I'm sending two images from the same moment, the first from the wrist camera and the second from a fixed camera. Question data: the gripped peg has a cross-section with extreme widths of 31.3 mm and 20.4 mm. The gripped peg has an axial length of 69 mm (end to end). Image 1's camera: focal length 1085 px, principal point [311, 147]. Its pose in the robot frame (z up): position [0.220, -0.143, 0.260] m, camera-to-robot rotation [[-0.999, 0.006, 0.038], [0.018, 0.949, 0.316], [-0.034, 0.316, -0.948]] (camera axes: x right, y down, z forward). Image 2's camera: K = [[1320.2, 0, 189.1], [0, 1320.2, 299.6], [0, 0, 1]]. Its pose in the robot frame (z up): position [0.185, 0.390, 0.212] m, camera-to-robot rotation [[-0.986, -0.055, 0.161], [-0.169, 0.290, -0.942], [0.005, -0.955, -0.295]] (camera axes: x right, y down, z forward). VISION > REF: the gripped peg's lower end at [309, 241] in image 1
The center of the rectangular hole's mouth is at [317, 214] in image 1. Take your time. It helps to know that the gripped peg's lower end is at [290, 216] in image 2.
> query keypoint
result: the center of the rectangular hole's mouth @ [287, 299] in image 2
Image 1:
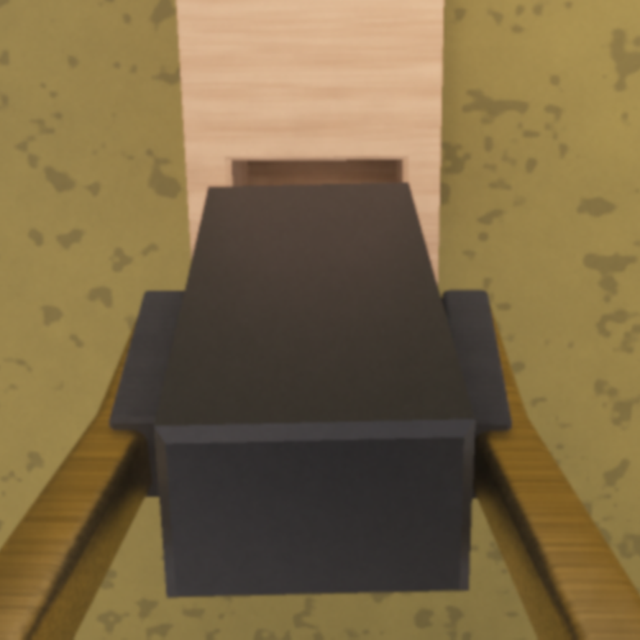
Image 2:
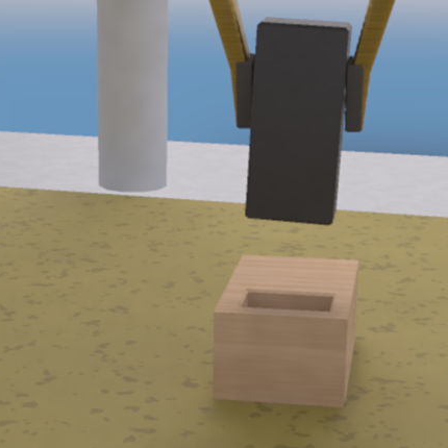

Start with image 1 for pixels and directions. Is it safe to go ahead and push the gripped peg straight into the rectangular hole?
Not yet. Tilt the gripped peg's rear end 3° to the left, pivoting on its tip. Move the gripped peg 1.0 mm to the right and 7.1 mm away from the viewer. Then guide it straight in.
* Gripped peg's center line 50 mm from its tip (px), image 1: [313, 413]
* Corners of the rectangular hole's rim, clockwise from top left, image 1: [230, 162], [403, 161], [402, 265], [235, 266]
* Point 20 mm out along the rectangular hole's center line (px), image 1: [314, 258]
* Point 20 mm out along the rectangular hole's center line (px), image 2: [289, 246]
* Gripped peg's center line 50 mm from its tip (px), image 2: [301, 77]
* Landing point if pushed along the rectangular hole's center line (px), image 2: [288, 294]
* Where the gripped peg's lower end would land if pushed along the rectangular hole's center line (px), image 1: [315, 178]
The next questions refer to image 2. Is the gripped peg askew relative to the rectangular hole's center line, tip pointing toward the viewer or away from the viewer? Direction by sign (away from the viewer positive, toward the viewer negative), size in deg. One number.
0
